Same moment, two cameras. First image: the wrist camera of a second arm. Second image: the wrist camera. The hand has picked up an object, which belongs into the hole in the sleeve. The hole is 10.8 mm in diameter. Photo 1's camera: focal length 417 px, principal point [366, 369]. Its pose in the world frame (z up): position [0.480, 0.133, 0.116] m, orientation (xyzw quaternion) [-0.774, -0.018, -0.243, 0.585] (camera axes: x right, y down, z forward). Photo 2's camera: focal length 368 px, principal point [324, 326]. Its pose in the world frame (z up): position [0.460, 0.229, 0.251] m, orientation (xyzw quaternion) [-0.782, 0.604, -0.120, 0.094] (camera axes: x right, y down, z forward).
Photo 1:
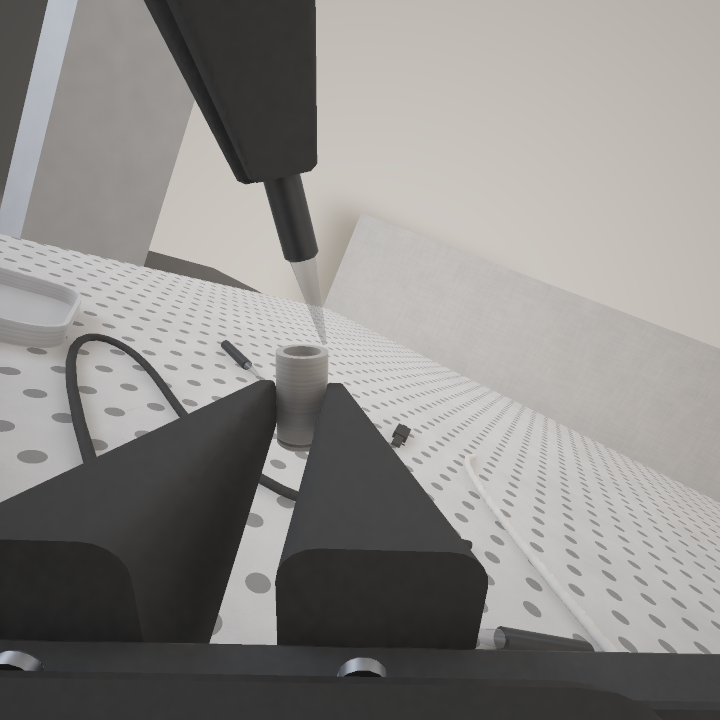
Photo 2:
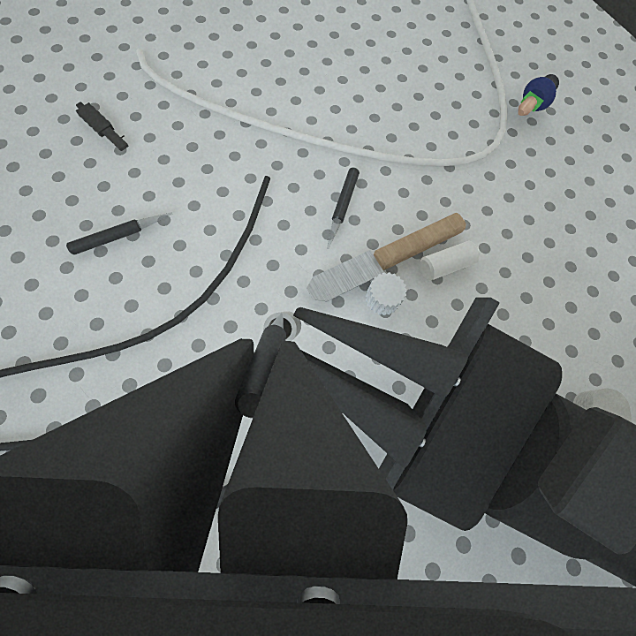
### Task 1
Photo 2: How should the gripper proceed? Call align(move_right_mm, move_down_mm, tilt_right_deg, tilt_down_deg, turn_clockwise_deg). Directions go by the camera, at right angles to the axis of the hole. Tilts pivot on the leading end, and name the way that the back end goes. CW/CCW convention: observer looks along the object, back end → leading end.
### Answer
align(-0.9, 6.6, -1, -17, 0)
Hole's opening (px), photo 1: [302, 351]
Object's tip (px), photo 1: [324, 343]
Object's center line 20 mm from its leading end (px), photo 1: [307, 277]
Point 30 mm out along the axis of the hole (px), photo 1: [302, 242]
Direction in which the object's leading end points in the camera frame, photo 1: [0.19, 0.87, 0.46]
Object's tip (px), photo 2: [281, 314]
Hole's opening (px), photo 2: [279, 329]
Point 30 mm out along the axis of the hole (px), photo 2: [268, 334]
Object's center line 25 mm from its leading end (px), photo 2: [274, 335]
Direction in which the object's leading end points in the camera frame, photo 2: [-0.01, -0.34, 0.94]
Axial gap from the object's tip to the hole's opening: 2 mm
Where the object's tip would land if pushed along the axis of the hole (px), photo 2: [281, 314]
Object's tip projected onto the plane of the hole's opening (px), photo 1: [324, 349]

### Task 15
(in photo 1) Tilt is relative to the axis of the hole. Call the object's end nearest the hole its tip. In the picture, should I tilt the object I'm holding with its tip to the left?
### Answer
Yes

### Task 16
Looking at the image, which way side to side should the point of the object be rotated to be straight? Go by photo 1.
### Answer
Left

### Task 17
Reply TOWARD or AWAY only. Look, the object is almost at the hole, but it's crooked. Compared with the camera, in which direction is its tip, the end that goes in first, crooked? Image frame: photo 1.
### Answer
AWAY

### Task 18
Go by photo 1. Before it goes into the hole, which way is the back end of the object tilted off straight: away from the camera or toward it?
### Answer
The back end is tilted 8° toward the camera.
